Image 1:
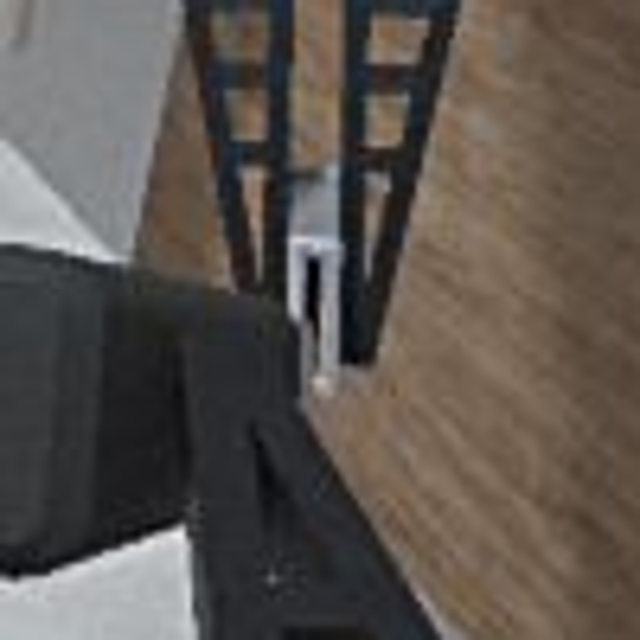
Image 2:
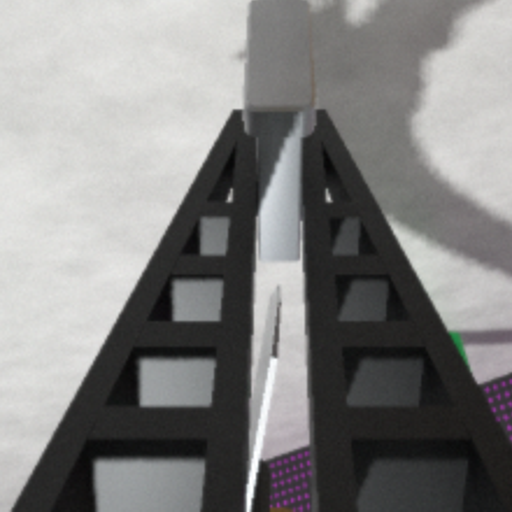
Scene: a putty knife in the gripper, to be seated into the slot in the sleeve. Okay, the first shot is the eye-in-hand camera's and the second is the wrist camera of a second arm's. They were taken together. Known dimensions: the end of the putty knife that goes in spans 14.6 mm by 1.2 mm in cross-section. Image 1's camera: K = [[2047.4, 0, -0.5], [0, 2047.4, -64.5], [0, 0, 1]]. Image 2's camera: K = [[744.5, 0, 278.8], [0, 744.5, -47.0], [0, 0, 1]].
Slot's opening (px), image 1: [313, 319]
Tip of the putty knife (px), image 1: [314, 391]
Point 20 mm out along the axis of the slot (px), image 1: [313, 371]
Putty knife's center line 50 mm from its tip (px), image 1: [239, 394]
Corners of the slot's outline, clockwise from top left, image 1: [306, 258], [323, 259], [319, 379], [303, 378]
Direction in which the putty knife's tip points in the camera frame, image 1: [0.28, 0.20, 0.94]
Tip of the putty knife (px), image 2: [279, 293]
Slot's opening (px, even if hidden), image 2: [279, 208]
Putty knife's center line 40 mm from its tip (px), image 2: [251, 448]
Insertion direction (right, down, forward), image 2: [0.00, -0.81, -0.59]
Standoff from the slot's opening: 26.8 mm
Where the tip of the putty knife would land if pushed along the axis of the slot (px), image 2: [279, 209]
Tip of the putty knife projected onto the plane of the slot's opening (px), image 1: [313, 318]

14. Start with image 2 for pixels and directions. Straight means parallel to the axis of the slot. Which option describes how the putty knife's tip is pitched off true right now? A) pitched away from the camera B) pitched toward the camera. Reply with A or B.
A

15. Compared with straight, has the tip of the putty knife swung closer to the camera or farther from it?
farther

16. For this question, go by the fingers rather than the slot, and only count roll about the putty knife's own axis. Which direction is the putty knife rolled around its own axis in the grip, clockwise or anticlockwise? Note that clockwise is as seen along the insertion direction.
Clockwise

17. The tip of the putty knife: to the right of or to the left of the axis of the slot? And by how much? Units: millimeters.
0.0 mm
